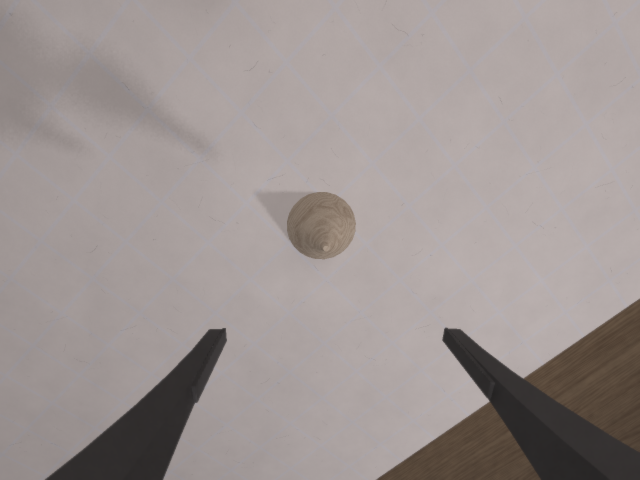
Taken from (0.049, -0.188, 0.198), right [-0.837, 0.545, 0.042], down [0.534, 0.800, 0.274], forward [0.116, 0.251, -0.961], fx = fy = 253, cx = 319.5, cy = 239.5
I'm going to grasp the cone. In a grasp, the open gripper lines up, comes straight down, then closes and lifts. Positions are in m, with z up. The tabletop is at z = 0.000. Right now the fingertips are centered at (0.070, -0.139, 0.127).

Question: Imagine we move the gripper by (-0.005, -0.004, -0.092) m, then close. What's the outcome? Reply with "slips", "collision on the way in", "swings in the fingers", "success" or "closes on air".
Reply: success

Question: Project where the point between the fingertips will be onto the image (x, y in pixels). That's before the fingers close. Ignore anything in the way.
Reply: (325, 239)

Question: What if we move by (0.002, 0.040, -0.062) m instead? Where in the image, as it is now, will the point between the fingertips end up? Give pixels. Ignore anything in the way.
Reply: (358, 316)

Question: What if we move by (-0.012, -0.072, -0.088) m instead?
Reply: (272, 142)
